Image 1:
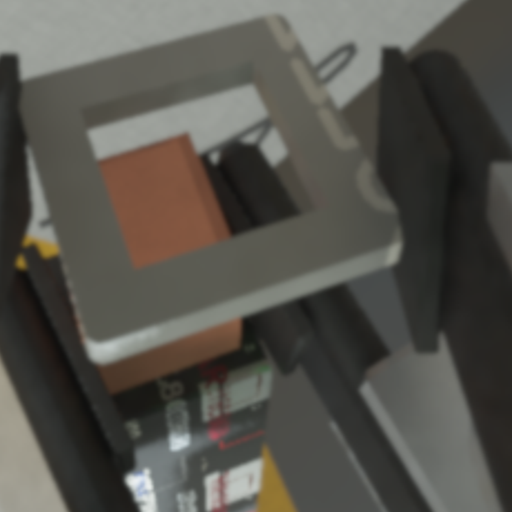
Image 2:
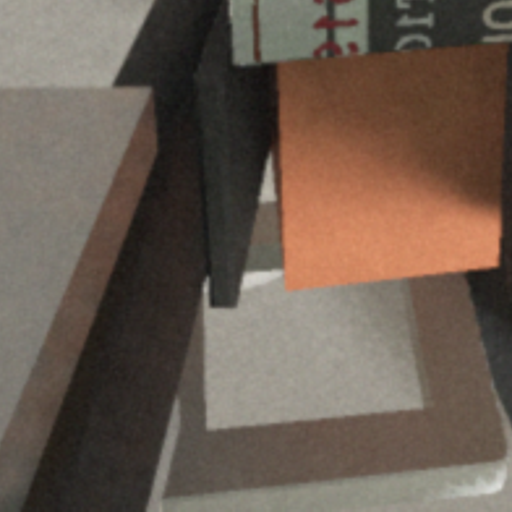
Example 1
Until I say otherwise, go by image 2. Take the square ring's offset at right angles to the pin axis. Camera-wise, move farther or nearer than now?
Farther

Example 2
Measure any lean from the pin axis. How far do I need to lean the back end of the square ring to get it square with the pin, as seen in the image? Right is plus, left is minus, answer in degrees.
3°

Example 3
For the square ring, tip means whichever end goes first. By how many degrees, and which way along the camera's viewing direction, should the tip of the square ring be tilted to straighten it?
4° away from the camera

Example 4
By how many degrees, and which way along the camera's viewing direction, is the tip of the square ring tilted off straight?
4° toward the camera

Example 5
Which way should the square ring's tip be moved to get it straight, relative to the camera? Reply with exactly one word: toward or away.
away

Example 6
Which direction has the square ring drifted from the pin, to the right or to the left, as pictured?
It has drifted to the left.

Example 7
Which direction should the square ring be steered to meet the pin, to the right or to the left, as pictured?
It should be steered to the right.
